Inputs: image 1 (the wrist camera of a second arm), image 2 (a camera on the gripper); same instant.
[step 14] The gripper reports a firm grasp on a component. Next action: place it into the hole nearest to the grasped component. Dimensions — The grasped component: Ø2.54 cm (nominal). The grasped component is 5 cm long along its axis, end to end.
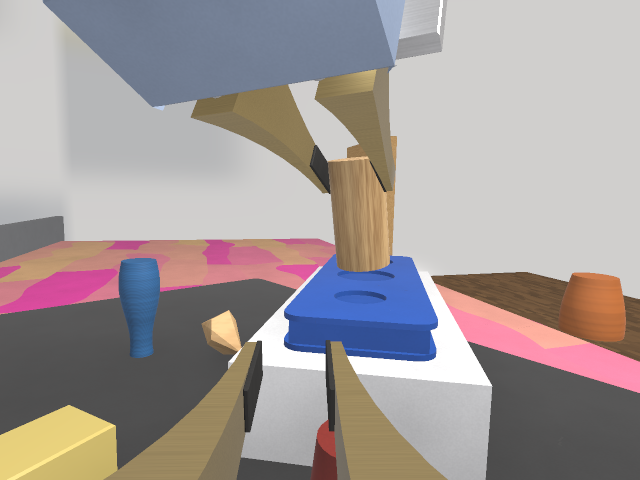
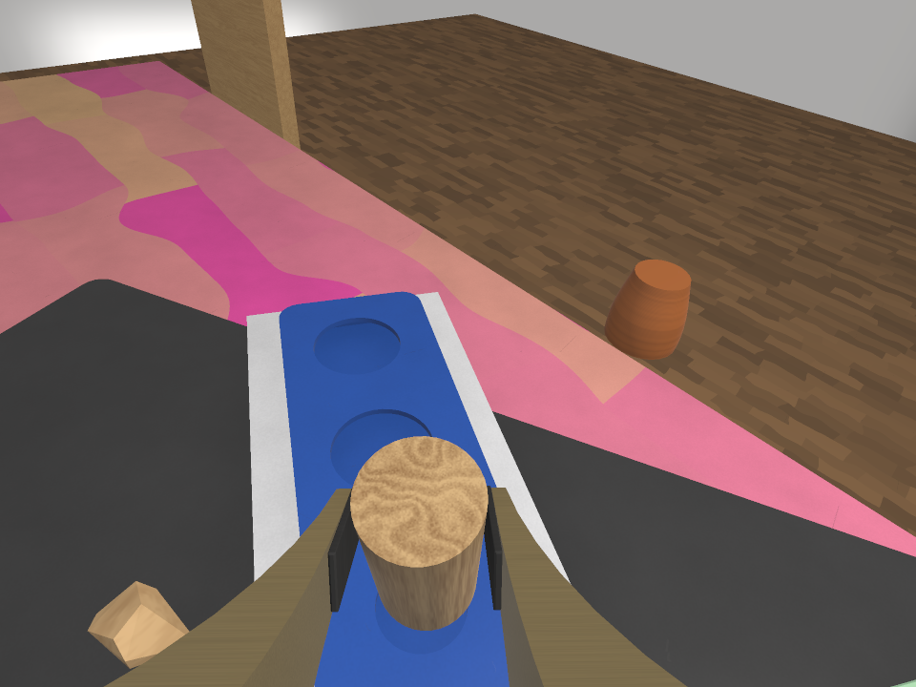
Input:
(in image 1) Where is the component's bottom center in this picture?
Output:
(363, 263)
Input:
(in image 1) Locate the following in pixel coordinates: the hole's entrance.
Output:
(360, 296)
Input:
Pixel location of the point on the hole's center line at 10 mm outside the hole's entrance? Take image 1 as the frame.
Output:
(360, 276)
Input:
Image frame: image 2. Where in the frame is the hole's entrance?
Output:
(421, 604)
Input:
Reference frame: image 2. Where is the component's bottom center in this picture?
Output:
(427, 576)
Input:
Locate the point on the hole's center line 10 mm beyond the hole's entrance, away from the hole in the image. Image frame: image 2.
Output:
(422, 587)
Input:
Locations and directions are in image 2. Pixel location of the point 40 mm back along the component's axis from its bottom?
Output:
(421, 516)
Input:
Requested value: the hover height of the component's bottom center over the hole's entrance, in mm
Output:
16.6 mm
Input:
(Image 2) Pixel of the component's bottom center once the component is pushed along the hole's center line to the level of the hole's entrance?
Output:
(425, 604)
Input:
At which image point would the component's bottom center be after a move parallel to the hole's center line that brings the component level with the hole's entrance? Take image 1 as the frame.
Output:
(362, 297)
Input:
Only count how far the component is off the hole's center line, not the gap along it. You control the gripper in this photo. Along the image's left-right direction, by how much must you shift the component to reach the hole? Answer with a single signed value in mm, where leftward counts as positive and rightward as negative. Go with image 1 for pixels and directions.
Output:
+1.0 mm
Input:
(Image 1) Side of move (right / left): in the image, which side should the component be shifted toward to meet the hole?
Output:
Left
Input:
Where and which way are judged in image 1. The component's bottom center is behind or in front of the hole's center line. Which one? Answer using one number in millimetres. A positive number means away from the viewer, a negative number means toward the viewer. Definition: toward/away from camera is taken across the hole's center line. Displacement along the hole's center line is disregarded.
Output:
-0.4
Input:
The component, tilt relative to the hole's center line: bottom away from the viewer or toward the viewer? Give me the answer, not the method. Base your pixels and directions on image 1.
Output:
Away
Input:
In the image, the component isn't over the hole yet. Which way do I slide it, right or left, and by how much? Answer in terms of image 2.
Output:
Left, 1.1 mm
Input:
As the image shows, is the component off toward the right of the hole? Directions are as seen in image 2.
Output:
Yes
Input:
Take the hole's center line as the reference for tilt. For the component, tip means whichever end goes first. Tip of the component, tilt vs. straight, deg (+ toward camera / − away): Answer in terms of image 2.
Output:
-10°
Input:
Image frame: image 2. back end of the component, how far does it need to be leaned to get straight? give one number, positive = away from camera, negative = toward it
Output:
+10°
